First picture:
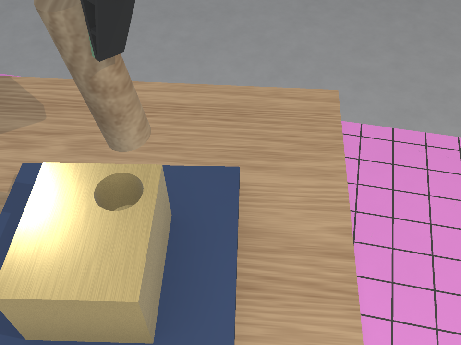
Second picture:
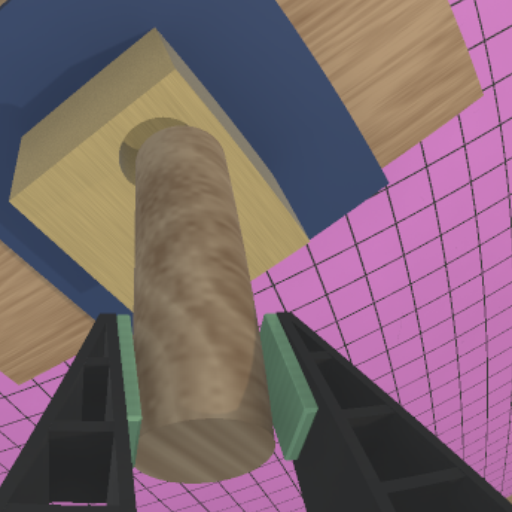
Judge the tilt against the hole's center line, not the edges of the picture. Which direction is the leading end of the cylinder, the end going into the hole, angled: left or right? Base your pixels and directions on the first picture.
right
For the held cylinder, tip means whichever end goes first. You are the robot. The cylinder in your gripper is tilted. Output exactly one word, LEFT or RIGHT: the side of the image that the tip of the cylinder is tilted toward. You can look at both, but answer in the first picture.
RIGHT
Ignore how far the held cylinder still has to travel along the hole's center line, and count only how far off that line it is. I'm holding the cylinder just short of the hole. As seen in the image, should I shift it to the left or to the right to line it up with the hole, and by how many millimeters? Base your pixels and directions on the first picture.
To the left, 12.7 mm
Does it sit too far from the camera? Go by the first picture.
Yes.
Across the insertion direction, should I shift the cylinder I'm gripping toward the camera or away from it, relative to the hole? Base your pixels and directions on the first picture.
I should shift it toward the camera.
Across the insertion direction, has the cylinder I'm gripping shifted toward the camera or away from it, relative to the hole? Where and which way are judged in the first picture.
It has shifted away from the camera.
